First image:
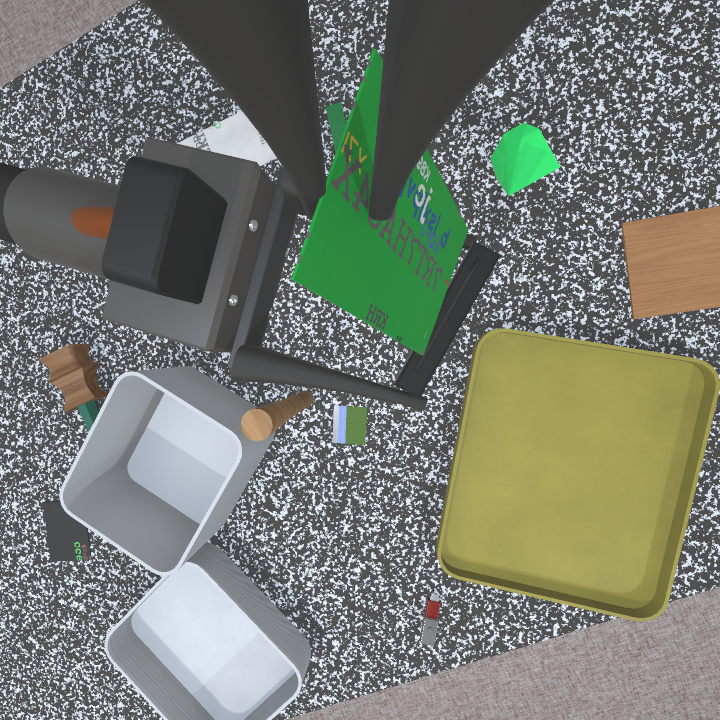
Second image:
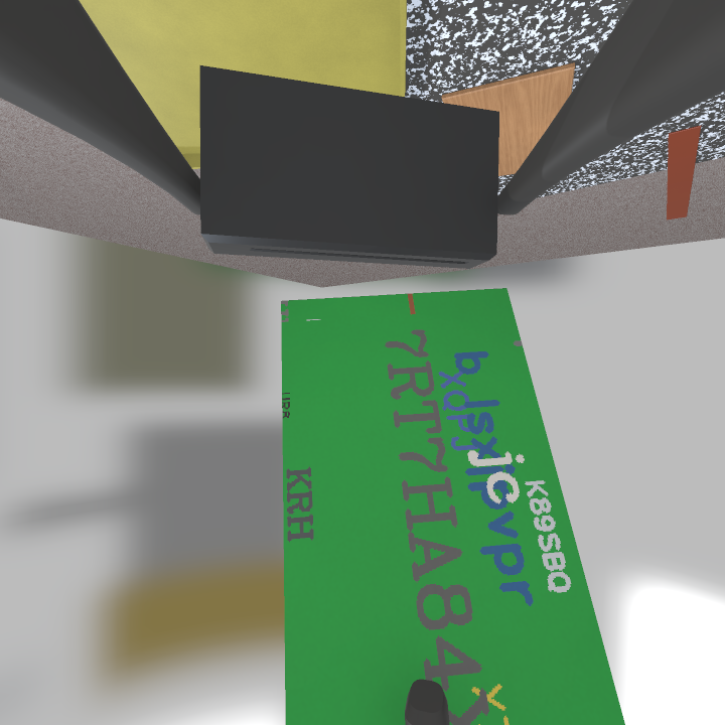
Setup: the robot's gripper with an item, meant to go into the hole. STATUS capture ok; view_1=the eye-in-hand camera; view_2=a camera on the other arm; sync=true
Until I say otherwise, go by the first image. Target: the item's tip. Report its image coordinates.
(445, 292)
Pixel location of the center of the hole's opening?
(447, 315)
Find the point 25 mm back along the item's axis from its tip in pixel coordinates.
(424, 269)
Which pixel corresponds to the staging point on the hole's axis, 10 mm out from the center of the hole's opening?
(449, 312)
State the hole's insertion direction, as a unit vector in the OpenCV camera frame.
[0.12, -0.03, 0.99]
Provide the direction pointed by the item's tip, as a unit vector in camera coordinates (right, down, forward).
[0.49, 0.17, 0.86]
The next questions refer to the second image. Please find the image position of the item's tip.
(395, 294)
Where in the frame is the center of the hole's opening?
(365, 256)
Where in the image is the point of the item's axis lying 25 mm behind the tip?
(409, 393)
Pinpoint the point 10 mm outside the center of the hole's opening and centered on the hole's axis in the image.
(364, 297)
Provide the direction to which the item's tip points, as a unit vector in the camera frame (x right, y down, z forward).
[-0.08, -0.92, 0.39]
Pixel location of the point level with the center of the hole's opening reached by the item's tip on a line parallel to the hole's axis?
(395, 252)
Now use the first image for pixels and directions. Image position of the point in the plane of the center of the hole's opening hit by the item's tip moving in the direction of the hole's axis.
(442, 296)
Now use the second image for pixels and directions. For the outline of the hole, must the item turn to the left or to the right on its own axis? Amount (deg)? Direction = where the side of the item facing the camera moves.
10° right
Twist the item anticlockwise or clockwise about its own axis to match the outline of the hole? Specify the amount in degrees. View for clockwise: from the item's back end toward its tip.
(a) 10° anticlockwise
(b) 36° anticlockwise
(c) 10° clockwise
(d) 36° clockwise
c
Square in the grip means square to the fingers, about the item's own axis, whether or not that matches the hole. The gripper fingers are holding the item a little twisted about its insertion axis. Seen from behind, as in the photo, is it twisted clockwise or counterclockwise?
Clockwise
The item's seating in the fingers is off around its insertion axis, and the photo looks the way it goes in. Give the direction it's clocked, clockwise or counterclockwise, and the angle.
clockwise, 23°
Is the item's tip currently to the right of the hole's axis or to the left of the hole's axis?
Right
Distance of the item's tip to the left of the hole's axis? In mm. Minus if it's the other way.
-7
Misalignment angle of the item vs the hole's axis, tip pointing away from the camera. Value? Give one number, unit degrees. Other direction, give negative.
25
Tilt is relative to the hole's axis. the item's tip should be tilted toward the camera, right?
yes
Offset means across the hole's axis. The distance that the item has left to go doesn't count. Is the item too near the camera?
Yes
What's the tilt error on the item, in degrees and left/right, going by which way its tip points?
6° left
